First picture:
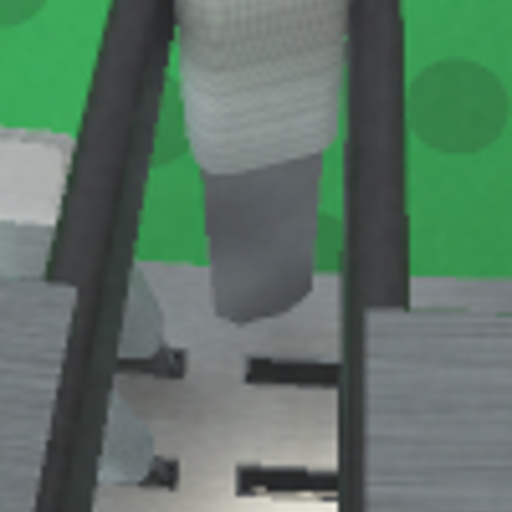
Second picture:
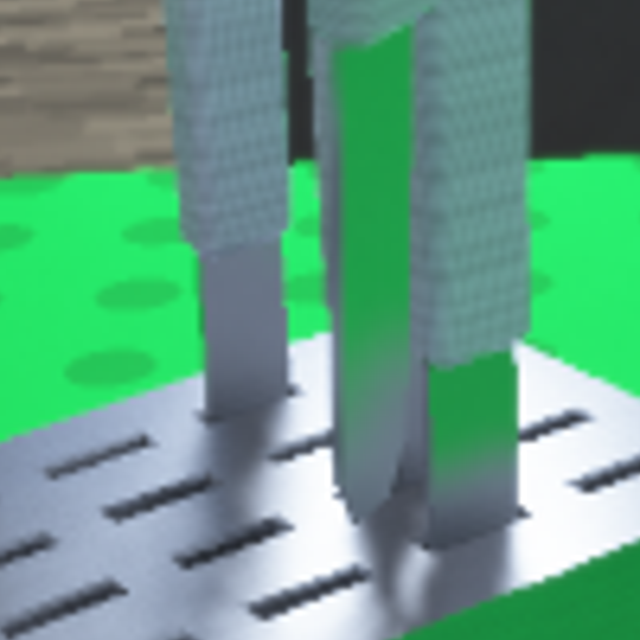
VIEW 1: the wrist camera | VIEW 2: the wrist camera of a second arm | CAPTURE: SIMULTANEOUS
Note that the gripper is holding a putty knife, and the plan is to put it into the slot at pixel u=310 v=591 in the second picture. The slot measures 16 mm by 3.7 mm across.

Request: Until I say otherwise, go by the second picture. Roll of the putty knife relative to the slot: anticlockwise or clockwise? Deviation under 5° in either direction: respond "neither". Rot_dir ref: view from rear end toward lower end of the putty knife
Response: anticlockwise
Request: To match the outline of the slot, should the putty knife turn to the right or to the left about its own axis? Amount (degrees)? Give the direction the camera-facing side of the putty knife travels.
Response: left, 20°
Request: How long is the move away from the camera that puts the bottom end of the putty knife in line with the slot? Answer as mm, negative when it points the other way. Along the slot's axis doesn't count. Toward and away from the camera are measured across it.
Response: +2.1
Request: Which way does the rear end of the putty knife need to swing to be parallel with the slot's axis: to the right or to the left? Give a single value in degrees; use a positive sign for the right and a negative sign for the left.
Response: -2
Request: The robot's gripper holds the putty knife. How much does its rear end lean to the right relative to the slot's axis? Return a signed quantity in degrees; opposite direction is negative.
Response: +2
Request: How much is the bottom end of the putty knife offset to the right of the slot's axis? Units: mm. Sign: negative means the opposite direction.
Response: +7.9
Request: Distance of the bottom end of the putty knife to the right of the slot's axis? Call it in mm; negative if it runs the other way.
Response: +7.9
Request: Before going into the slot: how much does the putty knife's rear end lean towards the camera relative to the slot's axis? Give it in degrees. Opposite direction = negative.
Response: +7
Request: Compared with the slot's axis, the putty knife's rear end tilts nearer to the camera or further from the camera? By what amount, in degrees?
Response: nearer, 7°
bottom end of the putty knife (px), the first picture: (262, 316)
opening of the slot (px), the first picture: (300, 371)
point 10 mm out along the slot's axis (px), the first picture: (298, 360)
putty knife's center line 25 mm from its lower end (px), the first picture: (262, 256)
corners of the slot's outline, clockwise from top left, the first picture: (247, 357), (353, 362), (352, 385), (246, 380)
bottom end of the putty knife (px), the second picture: (369, 510)
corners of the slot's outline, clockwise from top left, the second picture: (248, 607), (353, 565), (370, 576), (265, 618)
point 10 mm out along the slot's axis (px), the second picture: (305, 520)
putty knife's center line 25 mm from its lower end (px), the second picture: (370, 329)
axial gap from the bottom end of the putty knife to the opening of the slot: 11.8 mm
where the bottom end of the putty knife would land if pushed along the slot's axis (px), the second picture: (374, 595)
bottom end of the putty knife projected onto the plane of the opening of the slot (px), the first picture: (266, 331)
